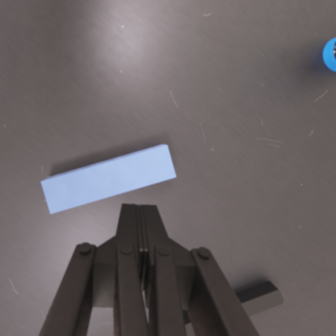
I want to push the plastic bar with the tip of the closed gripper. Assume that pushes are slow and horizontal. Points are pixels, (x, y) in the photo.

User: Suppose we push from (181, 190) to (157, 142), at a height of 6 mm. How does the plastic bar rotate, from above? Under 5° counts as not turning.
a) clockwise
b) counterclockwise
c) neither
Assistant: b
